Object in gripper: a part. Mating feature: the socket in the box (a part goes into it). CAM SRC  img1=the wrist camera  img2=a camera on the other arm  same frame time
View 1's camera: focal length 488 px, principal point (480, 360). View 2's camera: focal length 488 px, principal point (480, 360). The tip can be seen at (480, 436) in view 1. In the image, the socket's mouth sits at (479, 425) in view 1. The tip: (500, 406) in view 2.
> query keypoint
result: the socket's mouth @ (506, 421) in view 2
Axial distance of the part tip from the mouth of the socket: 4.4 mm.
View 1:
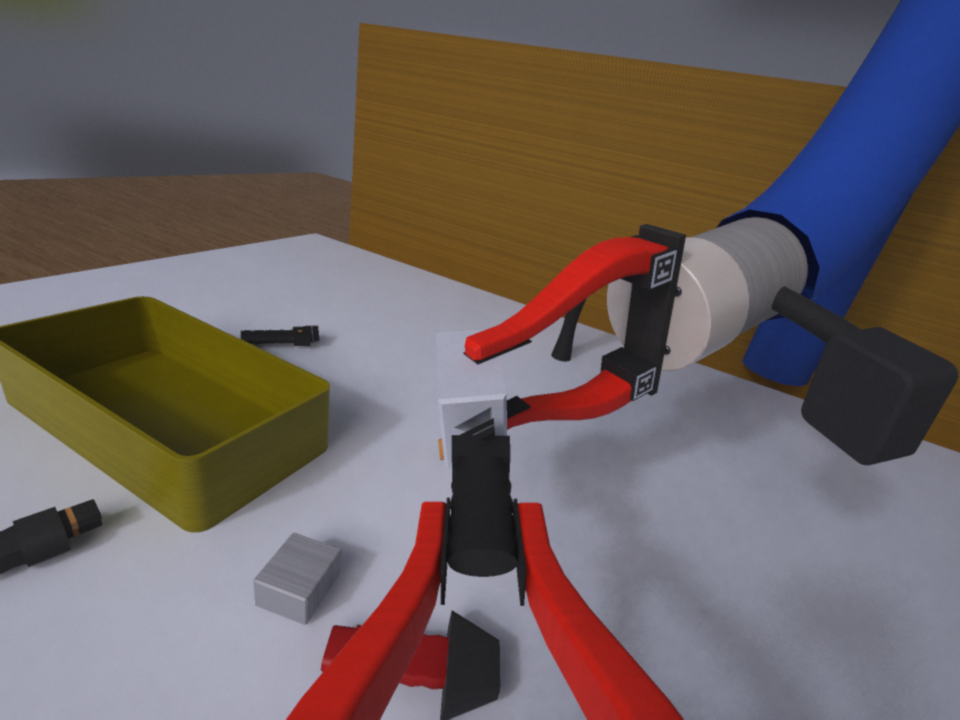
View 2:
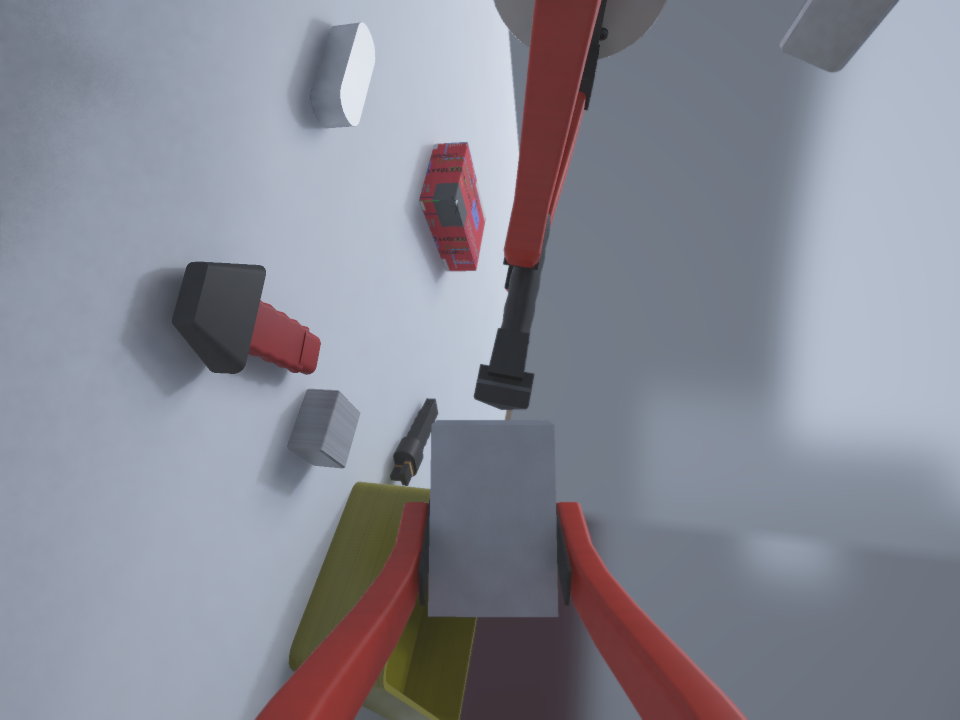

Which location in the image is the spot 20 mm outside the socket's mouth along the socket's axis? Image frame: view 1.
(484, 463)

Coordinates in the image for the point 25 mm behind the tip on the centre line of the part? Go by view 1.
(481, 476)

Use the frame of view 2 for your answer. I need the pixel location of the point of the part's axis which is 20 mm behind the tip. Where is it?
(513, 342)

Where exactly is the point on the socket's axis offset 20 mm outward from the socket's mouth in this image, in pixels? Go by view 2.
(506, 354)

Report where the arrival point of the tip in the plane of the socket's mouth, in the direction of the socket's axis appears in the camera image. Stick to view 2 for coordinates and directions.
(500, 421)

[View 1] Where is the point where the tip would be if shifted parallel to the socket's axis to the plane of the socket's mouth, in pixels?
(479, 428)

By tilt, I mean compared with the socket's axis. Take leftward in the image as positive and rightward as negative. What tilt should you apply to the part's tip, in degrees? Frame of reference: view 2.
-11°

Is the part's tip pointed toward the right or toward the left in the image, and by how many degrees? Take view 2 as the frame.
Toward the left, 11°

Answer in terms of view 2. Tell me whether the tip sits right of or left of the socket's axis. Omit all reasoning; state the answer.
Left

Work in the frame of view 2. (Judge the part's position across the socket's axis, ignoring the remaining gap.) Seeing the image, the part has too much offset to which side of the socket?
The left

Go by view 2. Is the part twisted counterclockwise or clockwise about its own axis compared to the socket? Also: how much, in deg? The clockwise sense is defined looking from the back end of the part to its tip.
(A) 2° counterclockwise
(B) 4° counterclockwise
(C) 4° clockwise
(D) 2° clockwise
C

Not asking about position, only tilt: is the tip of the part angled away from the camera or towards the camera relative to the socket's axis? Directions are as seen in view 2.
Towards

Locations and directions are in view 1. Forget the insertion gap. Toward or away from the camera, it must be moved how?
Toward the camera
